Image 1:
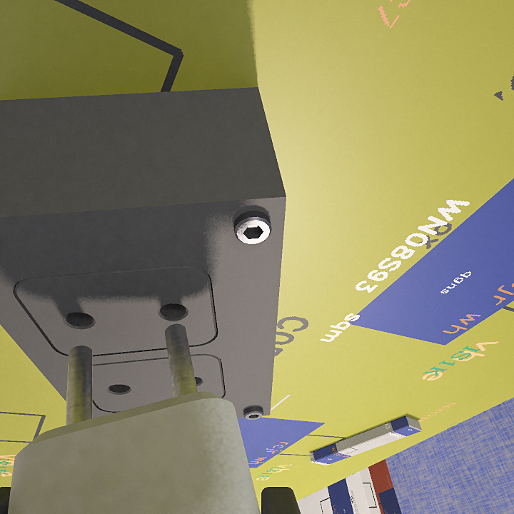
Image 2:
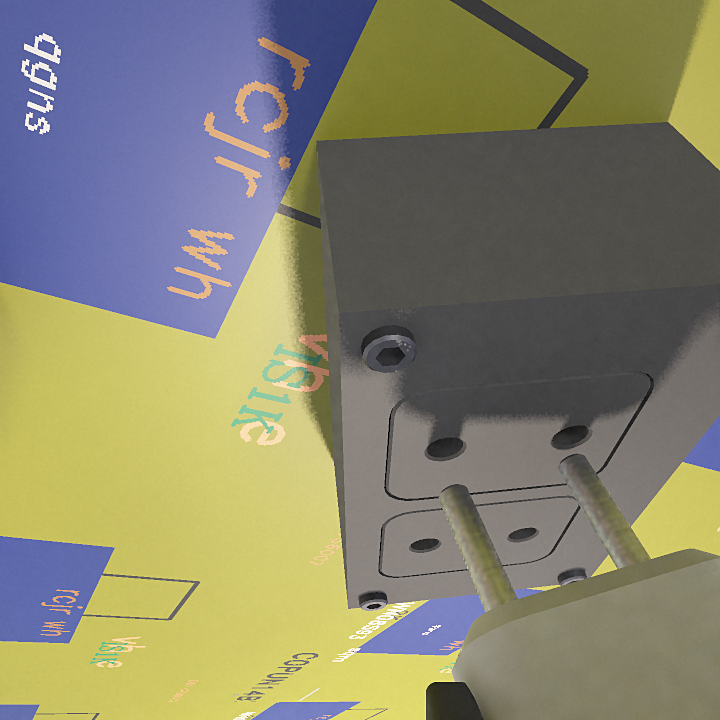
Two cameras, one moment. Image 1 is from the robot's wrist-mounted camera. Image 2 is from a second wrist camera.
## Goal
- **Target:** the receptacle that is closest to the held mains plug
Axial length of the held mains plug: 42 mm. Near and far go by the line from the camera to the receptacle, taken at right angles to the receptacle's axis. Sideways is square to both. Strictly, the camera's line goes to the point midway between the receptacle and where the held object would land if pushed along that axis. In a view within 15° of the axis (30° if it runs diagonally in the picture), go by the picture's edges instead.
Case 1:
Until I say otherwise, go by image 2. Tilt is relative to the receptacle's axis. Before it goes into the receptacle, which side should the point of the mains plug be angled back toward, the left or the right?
It should be angled back toward the right.
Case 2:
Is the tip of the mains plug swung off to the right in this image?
No.
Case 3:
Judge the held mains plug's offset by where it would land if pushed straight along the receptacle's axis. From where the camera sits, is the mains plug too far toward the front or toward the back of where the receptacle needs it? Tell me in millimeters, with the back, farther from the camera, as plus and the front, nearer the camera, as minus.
+2.9 mm
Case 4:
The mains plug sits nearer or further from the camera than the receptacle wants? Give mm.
Further, 2.9 mm.
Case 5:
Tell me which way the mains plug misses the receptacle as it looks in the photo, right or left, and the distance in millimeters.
Left, 1.1 millimeters
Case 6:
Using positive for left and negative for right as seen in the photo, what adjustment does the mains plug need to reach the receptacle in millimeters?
-1.1 mm
